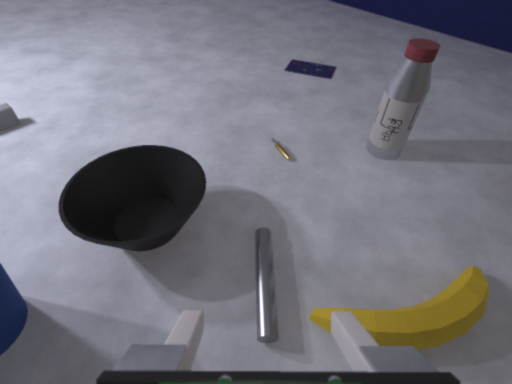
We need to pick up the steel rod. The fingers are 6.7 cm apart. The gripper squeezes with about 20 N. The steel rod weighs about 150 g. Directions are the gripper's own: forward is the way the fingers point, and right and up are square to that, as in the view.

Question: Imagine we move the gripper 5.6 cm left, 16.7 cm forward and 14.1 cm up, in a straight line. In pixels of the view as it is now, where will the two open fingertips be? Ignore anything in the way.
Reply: [176, 121] and [239, 122]

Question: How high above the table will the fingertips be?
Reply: 6.2 cm

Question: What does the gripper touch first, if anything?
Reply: Nothing
